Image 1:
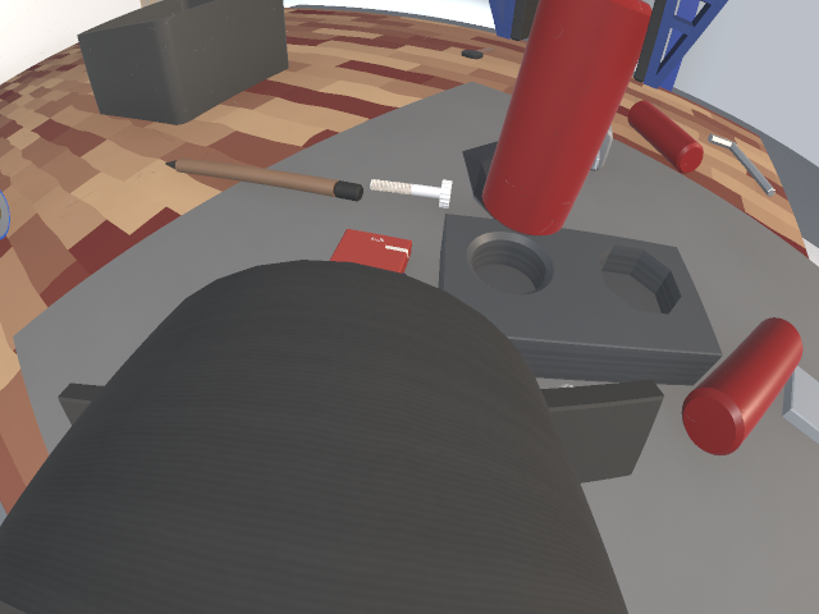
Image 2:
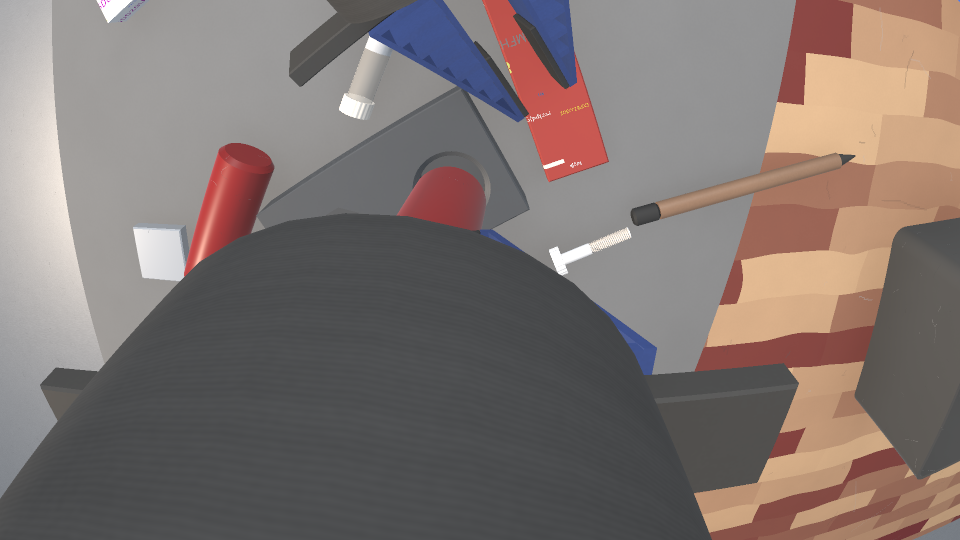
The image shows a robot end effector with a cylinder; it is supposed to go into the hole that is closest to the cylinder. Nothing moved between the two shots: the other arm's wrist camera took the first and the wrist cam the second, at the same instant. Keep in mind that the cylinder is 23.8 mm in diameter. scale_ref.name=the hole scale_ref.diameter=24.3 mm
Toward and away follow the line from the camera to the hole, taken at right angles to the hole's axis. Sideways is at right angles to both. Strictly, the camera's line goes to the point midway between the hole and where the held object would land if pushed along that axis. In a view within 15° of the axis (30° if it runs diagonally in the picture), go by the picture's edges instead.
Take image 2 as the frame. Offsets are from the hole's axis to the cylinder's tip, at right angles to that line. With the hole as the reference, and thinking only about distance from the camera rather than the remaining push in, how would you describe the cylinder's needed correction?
Further from the camera
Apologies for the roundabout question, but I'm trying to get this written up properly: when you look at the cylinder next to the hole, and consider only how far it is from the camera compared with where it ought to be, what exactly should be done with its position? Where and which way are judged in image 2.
Move it farther from the camera
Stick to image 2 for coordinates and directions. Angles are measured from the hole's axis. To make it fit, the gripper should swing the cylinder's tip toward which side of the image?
Left
